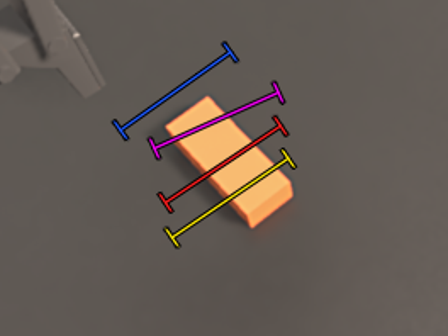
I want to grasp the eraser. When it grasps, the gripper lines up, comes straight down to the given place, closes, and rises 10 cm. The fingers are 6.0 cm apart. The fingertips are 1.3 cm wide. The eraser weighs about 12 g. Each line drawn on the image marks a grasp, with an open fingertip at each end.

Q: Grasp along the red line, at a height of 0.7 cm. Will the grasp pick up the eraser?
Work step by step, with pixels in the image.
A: Open fingertips: (165, 202) and (280, 125)
Way in: clear.
The fingers overlap it by 0.6 cm from their tips.
Width at the pads: 2.2 cm
Once gripped, the pads press on it head-on.
Weight: about 12 g
Center of mass: (229, 161), 0.0 cm horizontally from the middle of where it's gripped
The pads can hold that.
Answer: Yes
